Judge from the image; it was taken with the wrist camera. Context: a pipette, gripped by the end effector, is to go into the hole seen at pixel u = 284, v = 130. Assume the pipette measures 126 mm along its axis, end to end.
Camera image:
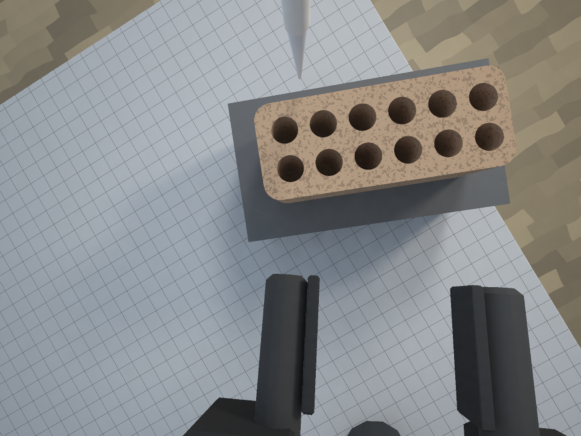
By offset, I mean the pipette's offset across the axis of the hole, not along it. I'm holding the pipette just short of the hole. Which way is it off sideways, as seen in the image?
Right.

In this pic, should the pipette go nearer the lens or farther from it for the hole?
Nearer

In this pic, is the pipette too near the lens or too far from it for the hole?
Too far
